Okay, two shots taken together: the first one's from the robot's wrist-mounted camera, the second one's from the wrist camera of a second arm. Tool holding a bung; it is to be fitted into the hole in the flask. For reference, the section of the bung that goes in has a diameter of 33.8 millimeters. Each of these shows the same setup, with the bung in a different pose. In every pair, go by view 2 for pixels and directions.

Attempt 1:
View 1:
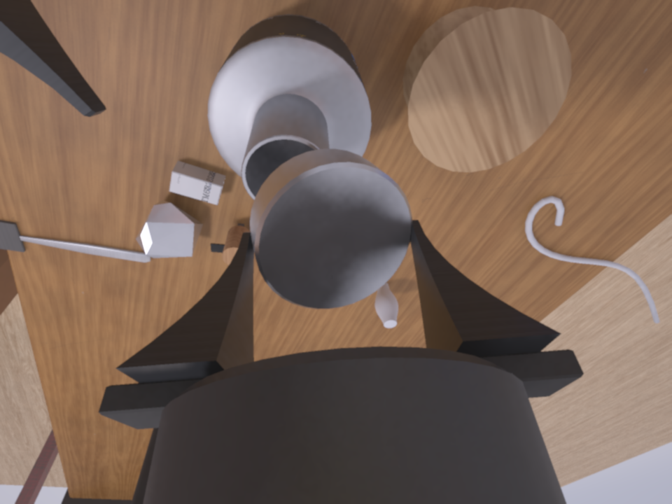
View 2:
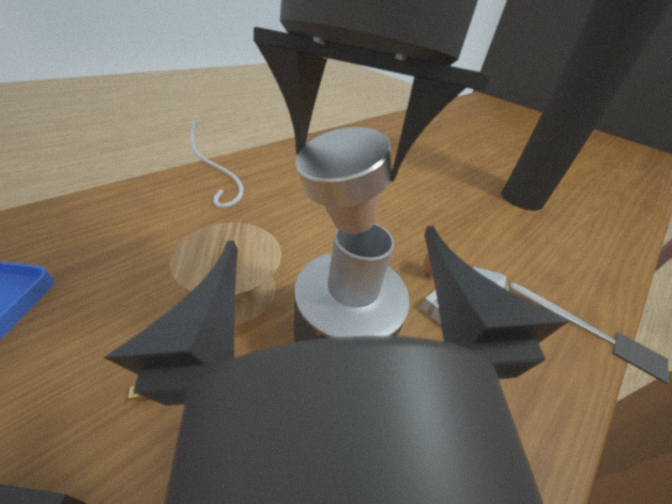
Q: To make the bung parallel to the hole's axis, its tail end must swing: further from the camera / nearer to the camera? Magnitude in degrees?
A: Further, 9°
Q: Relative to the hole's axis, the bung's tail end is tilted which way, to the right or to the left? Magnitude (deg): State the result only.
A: Left, 16°

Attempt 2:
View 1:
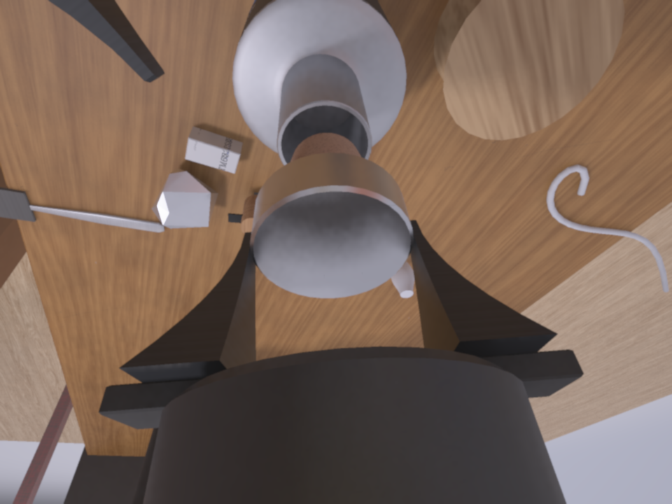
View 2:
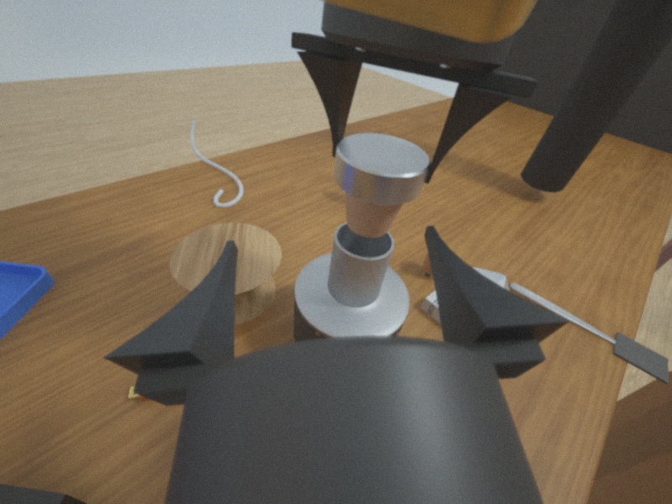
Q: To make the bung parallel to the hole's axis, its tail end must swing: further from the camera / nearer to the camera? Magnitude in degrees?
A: 0°
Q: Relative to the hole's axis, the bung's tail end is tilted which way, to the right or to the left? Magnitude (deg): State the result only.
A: 0°

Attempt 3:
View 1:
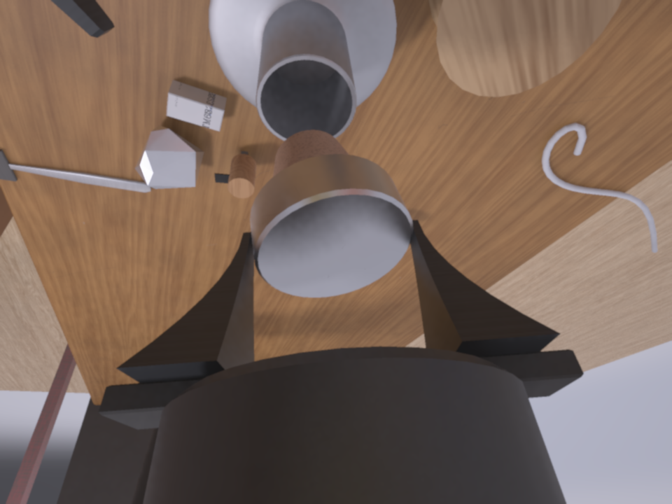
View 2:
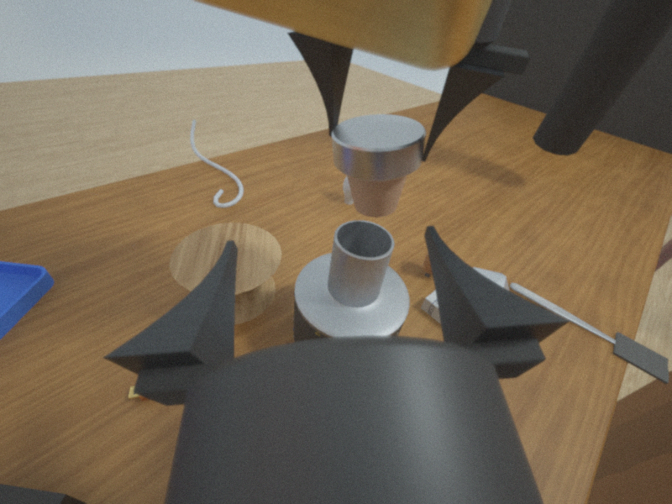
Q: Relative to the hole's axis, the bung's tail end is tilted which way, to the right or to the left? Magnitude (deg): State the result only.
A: Left, 10°

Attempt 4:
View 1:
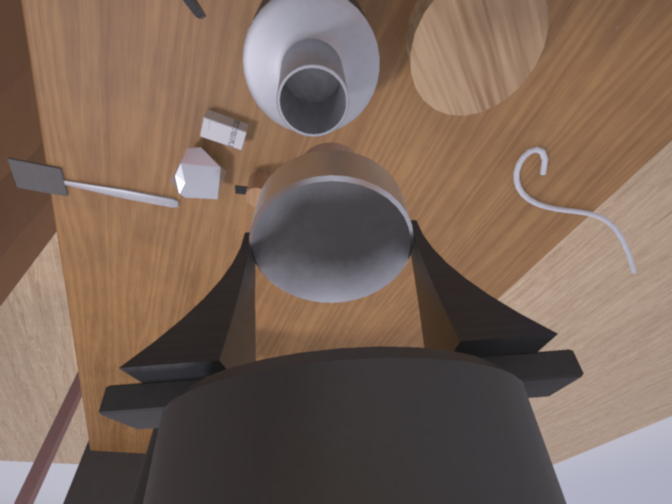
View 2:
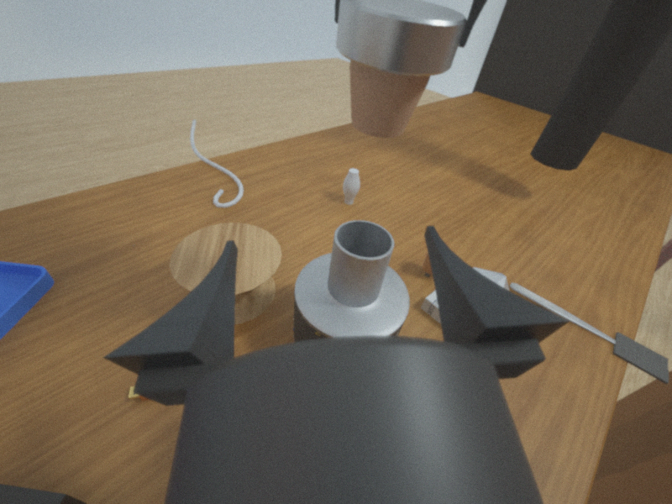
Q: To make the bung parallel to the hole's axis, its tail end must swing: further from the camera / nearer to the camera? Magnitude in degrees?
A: Further, 4°
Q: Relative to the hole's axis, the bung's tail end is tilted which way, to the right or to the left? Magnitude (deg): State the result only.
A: Right, 1°

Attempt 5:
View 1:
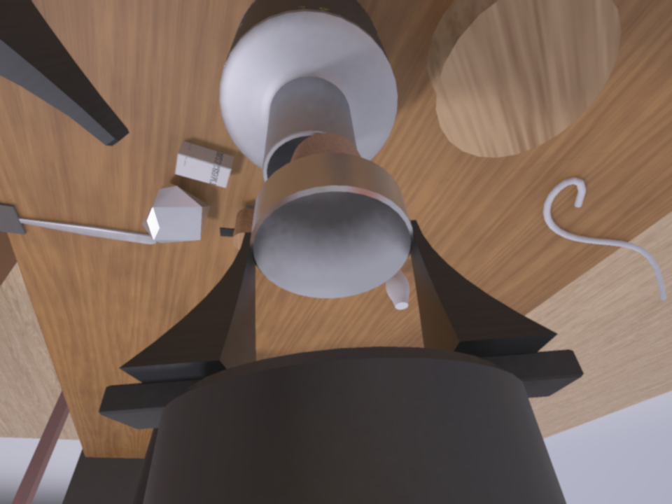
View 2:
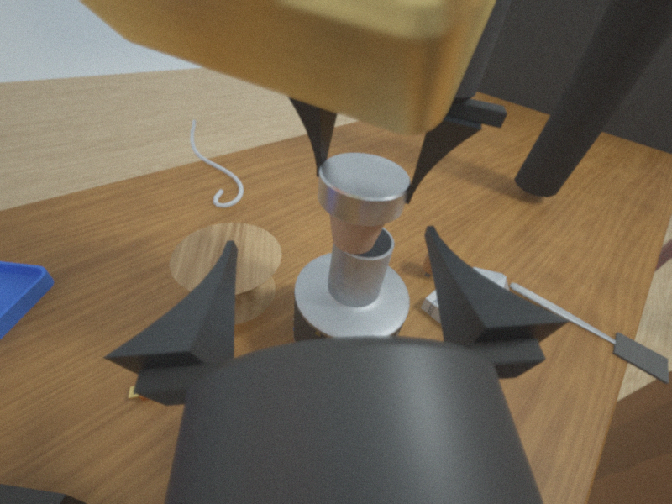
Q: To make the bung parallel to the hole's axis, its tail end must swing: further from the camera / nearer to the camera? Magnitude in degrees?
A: Further, 1°
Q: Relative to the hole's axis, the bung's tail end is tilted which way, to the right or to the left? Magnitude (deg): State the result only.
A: 0°

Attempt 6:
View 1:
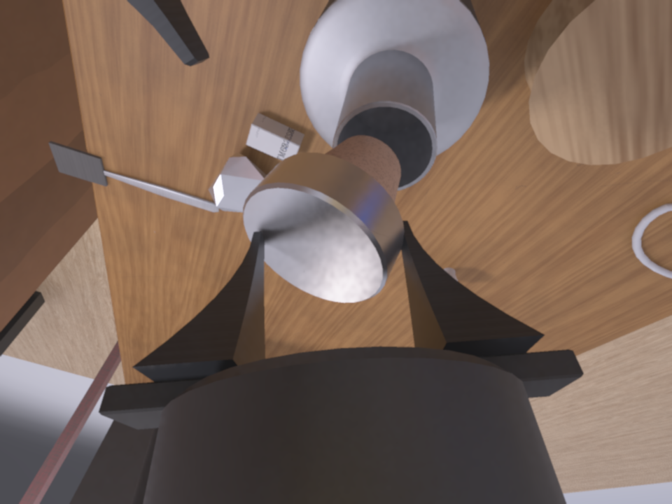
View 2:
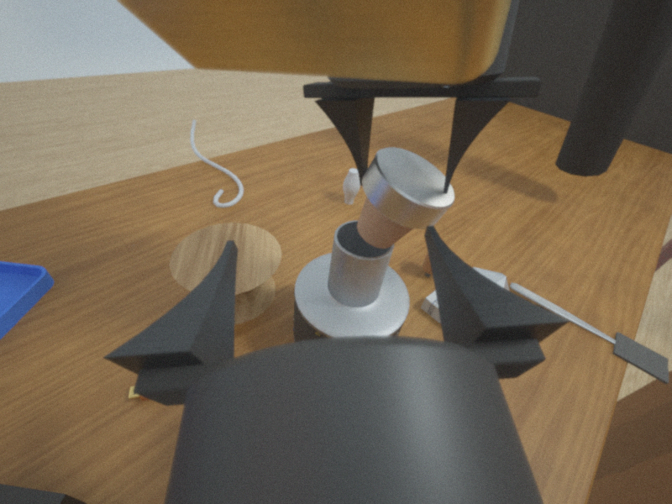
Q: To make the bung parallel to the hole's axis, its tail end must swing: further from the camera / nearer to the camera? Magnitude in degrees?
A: Further, 2°
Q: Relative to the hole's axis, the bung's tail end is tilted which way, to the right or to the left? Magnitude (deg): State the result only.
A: Right, 17°
